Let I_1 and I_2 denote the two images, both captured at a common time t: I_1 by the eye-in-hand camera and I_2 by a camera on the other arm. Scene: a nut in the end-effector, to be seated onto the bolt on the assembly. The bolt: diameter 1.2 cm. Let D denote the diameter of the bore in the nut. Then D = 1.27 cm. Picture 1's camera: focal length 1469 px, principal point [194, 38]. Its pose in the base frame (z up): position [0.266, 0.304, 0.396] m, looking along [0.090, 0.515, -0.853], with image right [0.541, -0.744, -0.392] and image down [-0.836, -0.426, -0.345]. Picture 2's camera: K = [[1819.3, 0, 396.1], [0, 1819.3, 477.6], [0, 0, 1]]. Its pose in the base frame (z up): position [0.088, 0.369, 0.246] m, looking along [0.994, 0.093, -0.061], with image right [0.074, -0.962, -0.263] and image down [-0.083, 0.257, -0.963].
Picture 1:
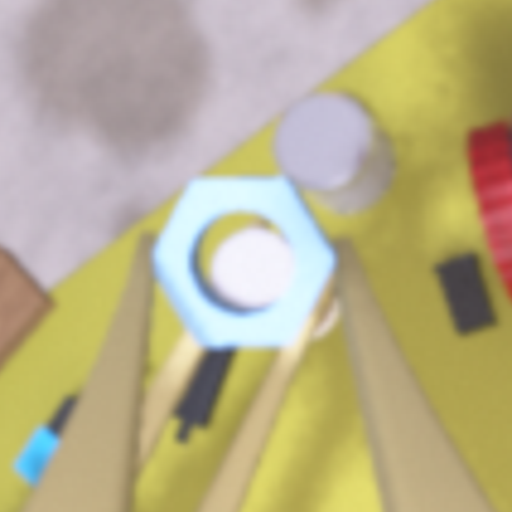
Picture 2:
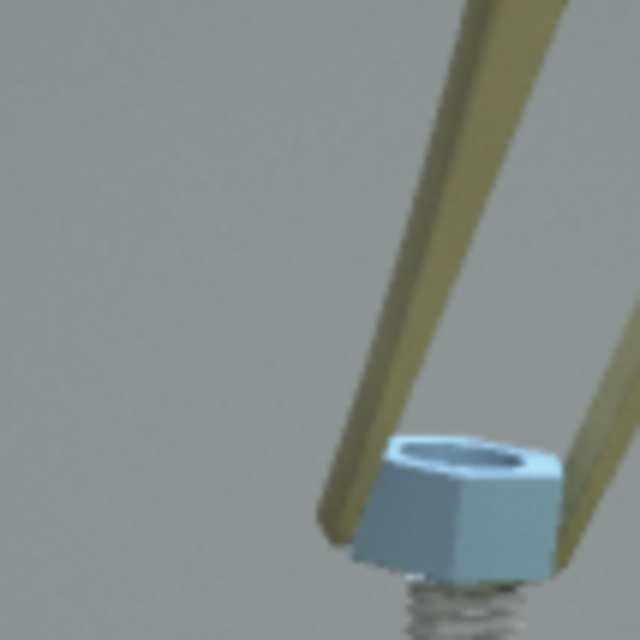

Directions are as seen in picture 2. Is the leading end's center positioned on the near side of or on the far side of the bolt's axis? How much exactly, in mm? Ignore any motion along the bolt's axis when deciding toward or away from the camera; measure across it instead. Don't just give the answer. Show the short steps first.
Leading end at [449, 557], bolt at [464, 576]
Gap along the axis ≈ 1.6 mm
Pushed straight on, it lands at [448, 573]
Its miss has a component of 2.4 px to the far side
Scale that way ≈ 1.4 px/mm
Offset = 2.4 / 1.4 = 1.7 mm
So: far side, 1.7 mm
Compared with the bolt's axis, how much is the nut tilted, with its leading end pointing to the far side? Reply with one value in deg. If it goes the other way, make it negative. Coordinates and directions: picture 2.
6
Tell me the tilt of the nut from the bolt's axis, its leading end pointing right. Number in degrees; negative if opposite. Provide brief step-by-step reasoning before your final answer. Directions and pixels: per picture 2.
Leading end at [449, 557]
10 mm back along its center line: [460, 457]
If it were straight, that would be at [450, 455]
The difference has a component of 10.3 px right
At about 10.34 px/mm, that's 10.3 / 10.34 = 1.0 mm
Its rear end leans asin(1.0 / 10) = 6° that way, so its leading end points left
So: -6
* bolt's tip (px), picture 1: [255, 275]
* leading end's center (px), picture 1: [249, 256]
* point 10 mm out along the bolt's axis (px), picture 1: [244, 270]
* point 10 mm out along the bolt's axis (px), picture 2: [466, 473]
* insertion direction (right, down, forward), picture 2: [-0.01, 1.00, 0.08]
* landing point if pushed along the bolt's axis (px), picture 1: [251, 257]
